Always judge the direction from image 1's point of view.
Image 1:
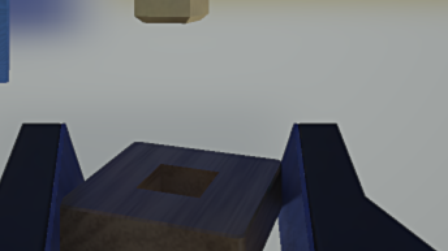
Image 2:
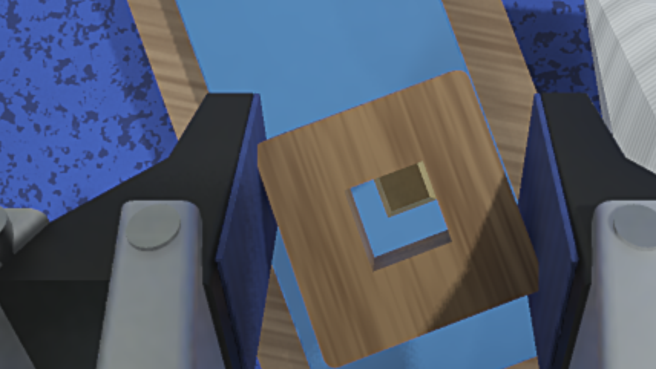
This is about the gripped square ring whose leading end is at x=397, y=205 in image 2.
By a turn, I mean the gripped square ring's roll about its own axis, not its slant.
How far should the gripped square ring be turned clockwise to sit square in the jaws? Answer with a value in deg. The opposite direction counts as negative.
-20
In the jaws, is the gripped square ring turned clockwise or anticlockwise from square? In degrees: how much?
20° clockwise
